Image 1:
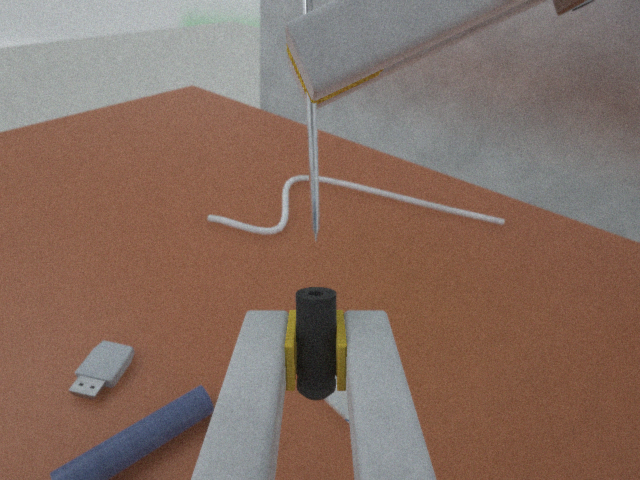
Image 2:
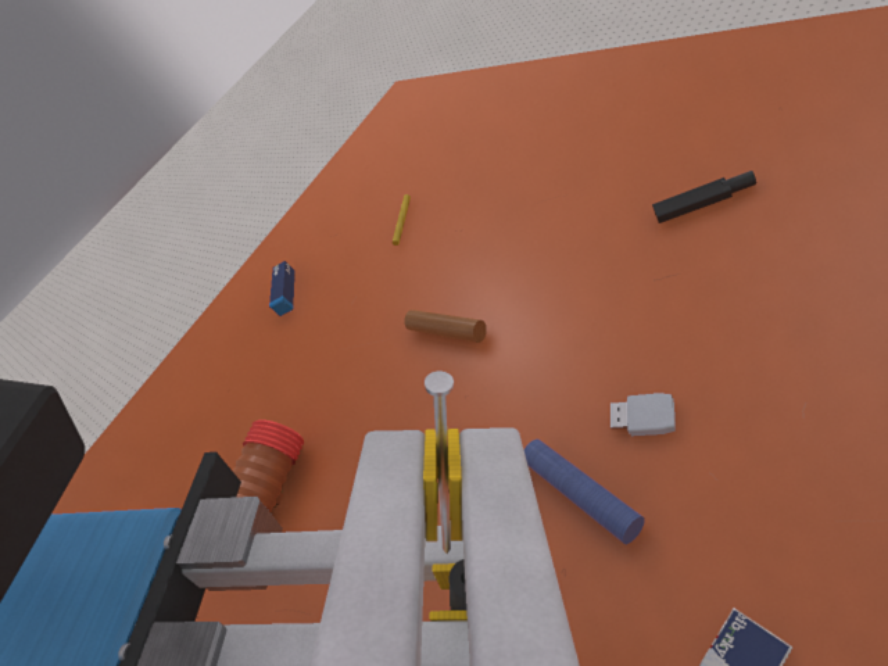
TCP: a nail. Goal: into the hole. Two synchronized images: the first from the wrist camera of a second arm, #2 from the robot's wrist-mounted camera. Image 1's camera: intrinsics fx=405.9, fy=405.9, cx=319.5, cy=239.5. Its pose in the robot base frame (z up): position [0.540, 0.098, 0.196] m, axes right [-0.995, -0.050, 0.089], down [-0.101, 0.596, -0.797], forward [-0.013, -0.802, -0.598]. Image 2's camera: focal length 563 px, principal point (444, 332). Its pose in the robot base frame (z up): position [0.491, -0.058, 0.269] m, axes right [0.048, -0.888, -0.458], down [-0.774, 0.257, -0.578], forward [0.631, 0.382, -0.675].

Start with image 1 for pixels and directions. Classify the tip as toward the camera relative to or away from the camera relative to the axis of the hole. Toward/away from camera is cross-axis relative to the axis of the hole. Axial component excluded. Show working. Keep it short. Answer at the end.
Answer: Image 1: tip at (316, 241), hole at (316, 292)
Image 2: tip at (447, 553), hole at (469, 578)
Let g be the gap along the axis, d the offset away from image 1's camera, and s the offset to the right in image 1
s ≈ 0.0 mm
In image 1 it looks 13.3 mm out along the axis: 0.95 g + 0.31 d = 13.3
In image 2 it looks -6.1 mm across the axis (right is positive): 1.0 d + 0.03 s = -6.1
Solving: g = 16.0 mm, d = -6.1 mm
Final answer: toward
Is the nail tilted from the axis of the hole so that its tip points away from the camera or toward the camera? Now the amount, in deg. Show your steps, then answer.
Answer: If it were straight, the nail would be seen about 79° from end-on
It's seen about 79° from end-on
Its rear end leans 79 - 79 = 0°
Final answer: 0 degrees
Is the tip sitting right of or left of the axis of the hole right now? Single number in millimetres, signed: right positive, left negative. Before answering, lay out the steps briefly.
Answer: Tip at (316, 241), hole at (316, 292)
Gap along the axis ≈ 16.0 mm
Pushed straight in, it lands at (316, 300)
Its miss has a component of 0.0 px right
Scale that way ≈ 3.65 px/mm
Offset = 0.0 / 3.65 = 0.0 mm
Final answer: 0.0
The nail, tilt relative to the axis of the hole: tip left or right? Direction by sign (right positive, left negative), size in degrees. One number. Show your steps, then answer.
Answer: Tip at (316, 241)
30 mm back along its center line: (311, 121)
If it were straight, that would be at (315, 121)
The difference has a component of 3.8 px left
At about 4.08 px/mm, that's 3.8 / 4.08 = 0.9 mm
Its rear end leans asin(0.9 / 30) = 2° that way, so its tip points right
Final answer: +2
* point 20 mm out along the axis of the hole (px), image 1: (315, 222)
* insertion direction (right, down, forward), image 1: [0.00, 0.98, 0.19]
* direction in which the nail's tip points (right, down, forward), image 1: [0.03, 0.98, 0.20]
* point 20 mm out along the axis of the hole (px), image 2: (470, 547)
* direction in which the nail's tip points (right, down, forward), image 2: [0.03, 0.73, 0.68]
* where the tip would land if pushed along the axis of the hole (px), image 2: (447, 577)
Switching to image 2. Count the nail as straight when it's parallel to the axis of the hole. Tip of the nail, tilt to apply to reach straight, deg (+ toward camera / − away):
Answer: -2°
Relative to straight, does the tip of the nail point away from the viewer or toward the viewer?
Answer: toward
